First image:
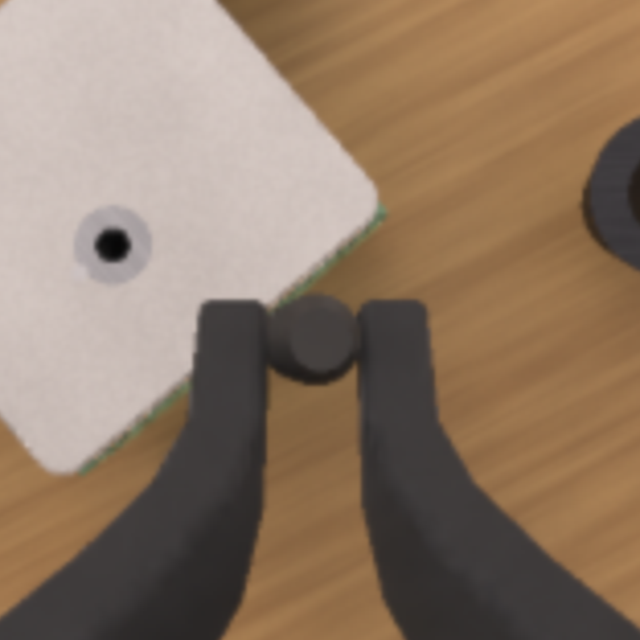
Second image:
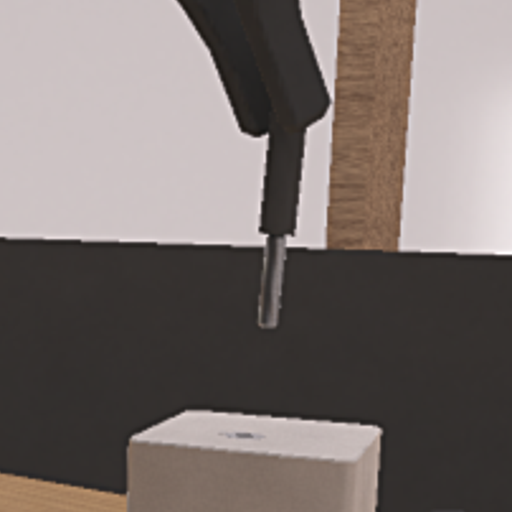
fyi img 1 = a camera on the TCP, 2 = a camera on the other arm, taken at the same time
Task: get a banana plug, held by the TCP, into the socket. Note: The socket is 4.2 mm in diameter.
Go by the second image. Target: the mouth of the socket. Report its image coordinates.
[244, 435]
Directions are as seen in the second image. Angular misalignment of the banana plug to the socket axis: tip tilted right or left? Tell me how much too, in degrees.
3 degrees left
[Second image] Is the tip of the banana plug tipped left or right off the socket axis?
left
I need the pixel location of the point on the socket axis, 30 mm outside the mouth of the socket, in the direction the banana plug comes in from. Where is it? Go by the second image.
[250, 301]
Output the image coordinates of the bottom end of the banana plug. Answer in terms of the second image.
[267, 326]
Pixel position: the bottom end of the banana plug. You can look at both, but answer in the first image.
[289, 342]
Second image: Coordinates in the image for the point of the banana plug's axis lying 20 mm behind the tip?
[277, 224]
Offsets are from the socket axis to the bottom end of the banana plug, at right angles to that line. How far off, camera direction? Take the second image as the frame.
23 mm too close to the camera.
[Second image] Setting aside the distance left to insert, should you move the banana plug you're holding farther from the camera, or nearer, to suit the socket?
Farther
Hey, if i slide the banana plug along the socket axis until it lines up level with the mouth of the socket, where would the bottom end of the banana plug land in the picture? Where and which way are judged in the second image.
[260, 456]
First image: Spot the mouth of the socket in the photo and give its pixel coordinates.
[112, 245]
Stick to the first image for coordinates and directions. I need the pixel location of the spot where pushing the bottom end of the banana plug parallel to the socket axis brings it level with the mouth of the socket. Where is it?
[292, 337]
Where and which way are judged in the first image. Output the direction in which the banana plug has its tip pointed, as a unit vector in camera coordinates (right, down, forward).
[-0.06, 0.10, 0.99]
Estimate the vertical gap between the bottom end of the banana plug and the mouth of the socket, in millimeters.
26
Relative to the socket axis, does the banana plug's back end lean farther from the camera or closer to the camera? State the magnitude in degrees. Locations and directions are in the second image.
2 degrees closer
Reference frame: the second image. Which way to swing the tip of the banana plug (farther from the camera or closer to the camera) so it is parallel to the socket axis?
closer
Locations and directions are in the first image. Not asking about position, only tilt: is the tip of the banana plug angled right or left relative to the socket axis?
left
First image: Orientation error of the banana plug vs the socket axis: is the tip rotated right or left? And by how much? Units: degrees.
3 degrees left
